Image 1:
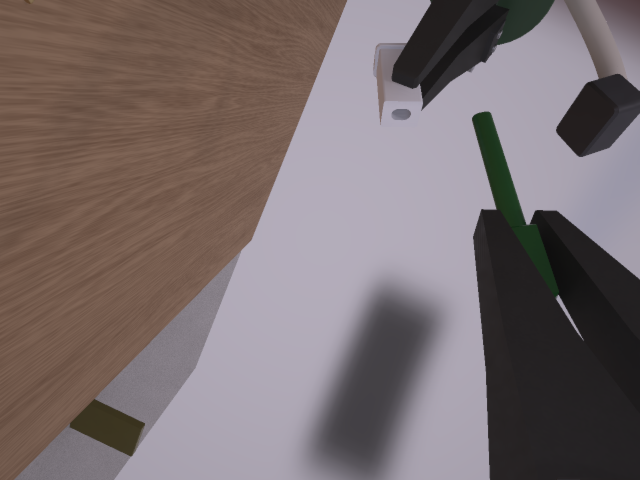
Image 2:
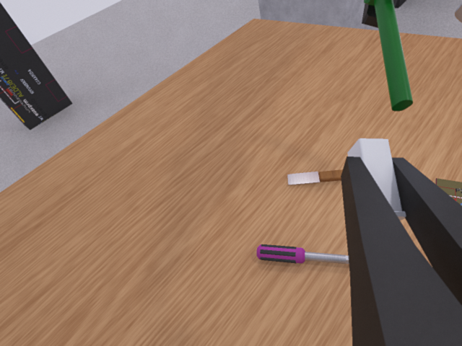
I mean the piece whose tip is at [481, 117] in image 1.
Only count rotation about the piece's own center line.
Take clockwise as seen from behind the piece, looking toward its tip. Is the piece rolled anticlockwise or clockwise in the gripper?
anticlockwise
